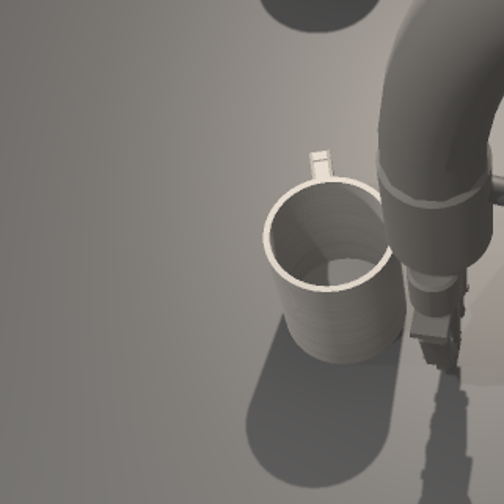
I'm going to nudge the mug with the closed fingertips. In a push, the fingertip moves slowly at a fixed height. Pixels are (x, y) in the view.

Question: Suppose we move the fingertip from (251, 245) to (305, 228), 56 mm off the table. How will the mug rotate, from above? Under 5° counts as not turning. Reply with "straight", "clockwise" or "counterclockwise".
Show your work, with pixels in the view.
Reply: In the view, it goes mostly right.
The center of mass is at (338, 269). Projected to the push's height, it's at (335, 255).
The push's line passes above the center of mass.
Pushing right, above the center of mass, turns it clockwise.
Answer: clockwise
